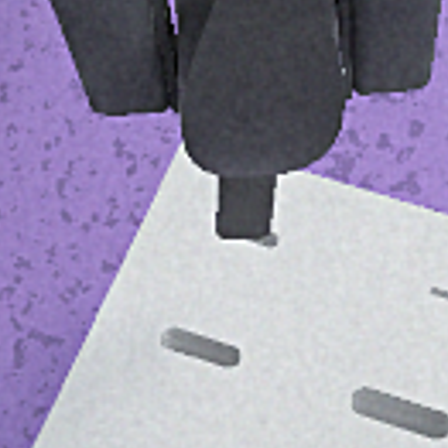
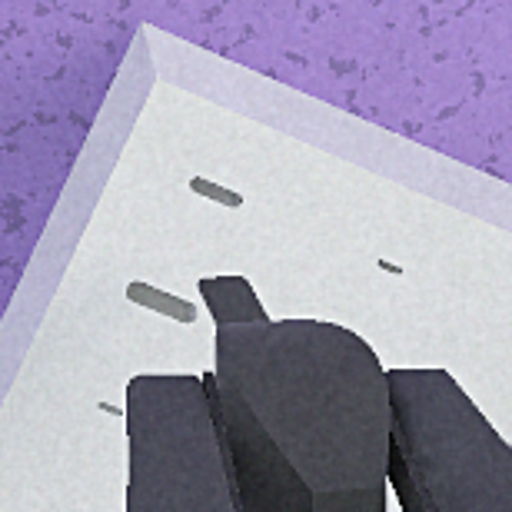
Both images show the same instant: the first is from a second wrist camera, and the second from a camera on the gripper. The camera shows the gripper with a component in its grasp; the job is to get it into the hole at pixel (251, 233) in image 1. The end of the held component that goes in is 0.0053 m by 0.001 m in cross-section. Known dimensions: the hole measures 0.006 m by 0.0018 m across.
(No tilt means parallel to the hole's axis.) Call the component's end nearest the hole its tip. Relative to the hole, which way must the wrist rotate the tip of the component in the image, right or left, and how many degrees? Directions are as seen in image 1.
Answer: Right, 6 degrees
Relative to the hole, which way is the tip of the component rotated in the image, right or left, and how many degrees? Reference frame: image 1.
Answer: Left, 6 degrees
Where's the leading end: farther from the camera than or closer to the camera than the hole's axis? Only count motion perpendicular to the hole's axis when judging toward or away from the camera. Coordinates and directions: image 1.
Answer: Closer
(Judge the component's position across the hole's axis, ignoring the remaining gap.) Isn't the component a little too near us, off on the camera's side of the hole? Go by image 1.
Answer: Yes
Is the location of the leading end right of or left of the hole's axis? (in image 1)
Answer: Left
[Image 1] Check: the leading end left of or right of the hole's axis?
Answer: Left
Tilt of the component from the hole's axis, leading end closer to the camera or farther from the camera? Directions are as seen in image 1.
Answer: Farther
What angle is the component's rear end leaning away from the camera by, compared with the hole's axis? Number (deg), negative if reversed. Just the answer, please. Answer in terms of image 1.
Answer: -2
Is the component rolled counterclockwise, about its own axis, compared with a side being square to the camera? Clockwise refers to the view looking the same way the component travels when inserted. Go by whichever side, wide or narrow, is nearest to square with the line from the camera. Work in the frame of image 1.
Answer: Yes
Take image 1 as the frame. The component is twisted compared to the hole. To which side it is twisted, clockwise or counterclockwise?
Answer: Counterclockwise
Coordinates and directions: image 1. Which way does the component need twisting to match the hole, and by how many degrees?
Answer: Clockwise, 25°
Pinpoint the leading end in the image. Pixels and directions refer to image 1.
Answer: [243, 235]
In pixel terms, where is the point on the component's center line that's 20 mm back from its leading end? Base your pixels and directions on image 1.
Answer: [251, 125]
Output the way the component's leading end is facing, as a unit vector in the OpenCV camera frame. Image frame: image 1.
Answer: [-0.10, 0.50, 0.86]
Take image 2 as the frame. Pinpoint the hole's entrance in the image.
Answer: [216, 192]
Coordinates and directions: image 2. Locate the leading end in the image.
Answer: [221, 280]
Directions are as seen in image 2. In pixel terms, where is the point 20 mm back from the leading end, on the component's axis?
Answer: [266, 367]
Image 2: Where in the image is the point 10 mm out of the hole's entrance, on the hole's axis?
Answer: [226, 223]
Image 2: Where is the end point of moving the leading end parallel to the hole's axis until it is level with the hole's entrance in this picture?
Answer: [210, 245]
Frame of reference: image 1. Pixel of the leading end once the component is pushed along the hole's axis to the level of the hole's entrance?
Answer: [249, 285]
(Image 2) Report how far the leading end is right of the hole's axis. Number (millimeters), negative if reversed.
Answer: -2.2
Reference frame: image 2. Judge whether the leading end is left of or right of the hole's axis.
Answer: Left
